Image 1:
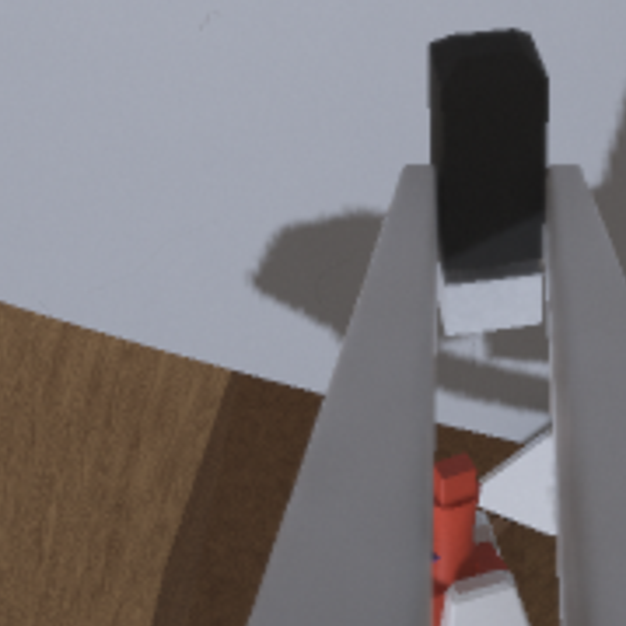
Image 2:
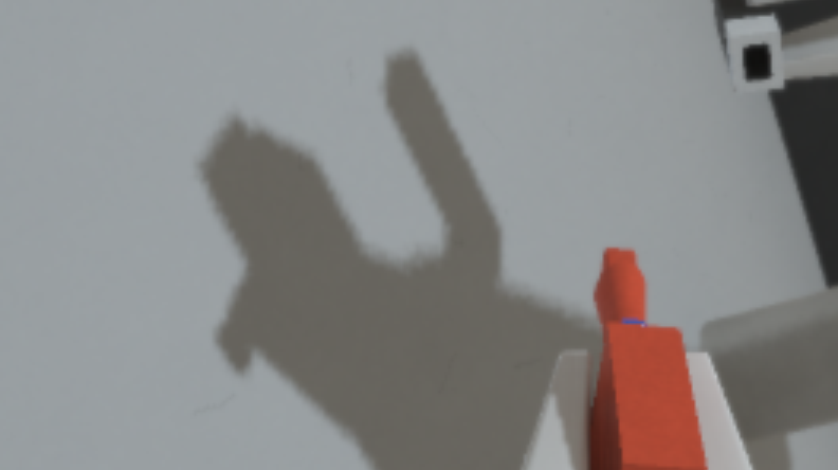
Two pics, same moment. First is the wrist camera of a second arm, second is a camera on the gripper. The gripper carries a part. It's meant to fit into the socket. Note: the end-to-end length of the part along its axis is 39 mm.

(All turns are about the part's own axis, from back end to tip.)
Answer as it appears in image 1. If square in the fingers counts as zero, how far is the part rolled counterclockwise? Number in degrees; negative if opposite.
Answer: +8.4
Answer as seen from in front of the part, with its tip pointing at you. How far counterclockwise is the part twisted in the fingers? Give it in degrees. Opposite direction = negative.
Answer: +8.4
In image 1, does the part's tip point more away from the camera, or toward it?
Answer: Toward
